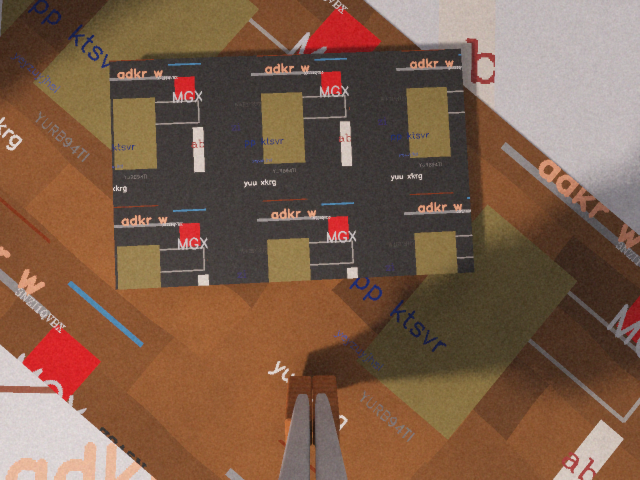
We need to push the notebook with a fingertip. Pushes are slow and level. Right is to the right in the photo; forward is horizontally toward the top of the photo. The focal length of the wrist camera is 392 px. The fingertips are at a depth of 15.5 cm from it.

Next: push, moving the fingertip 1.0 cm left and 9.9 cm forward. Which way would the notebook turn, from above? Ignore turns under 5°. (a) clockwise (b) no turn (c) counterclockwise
b

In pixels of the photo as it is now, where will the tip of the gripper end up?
(288, 141)

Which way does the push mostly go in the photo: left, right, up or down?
up

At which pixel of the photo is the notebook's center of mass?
(292, 169)

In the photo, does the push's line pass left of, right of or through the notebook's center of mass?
Through it
